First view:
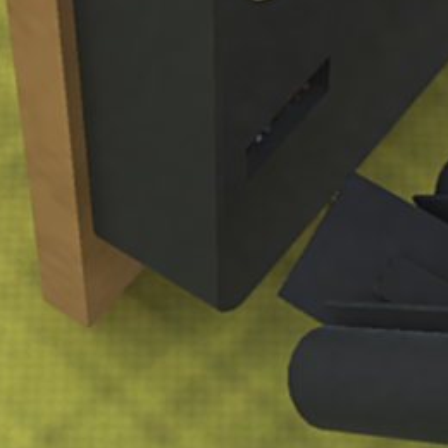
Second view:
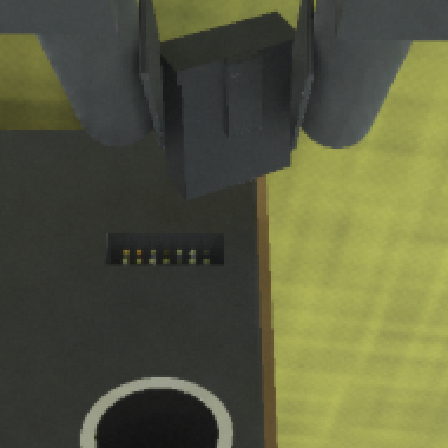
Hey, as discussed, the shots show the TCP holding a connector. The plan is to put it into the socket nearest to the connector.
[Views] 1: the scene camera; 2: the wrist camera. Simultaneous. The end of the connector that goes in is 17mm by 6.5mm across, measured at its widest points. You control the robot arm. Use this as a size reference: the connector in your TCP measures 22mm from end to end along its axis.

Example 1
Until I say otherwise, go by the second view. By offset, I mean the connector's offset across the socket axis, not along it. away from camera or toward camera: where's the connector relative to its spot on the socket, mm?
away from camera, 4 mm
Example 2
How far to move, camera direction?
4 mm toward the camera.
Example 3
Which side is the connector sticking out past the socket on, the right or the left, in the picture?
right
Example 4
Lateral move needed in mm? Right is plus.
-10 mm
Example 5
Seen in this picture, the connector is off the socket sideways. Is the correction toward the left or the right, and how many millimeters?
Toward the left, 10 mm
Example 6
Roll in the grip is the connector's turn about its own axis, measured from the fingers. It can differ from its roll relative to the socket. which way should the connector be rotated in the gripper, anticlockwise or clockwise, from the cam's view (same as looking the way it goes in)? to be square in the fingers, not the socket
clockwise
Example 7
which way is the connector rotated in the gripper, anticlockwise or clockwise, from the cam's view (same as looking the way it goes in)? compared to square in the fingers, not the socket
anticlockwise
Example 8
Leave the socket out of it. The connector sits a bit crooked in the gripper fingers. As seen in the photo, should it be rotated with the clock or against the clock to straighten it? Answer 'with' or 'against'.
with
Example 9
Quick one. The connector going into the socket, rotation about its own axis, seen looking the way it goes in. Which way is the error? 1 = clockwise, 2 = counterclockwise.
2
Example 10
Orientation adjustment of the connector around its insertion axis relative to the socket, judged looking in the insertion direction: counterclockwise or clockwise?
clockwise
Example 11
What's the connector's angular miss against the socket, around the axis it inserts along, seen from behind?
27 degrees counterclockwise
